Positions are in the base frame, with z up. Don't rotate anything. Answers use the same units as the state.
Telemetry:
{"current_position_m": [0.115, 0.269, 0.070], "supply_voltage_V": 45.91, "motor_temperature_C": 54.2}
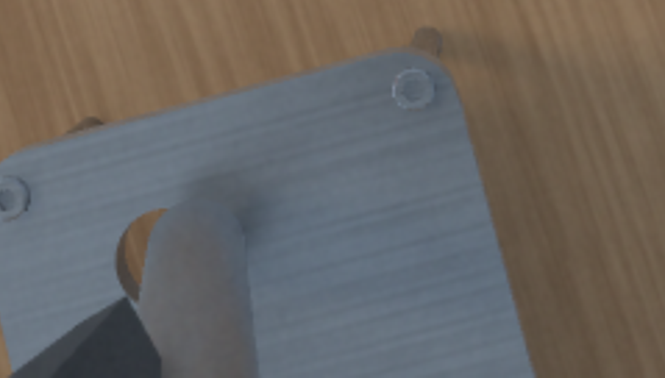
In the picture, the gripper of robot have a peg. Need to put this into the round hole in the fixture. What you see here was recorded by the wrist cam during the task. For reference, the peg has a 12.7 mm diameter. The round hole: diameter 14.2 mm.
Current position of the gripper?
[0.115, 0.269, 0.070]
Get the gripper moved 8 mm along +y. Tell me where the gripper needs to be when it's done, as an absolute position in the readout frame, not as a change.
[0.115, 0.277, 0.070]
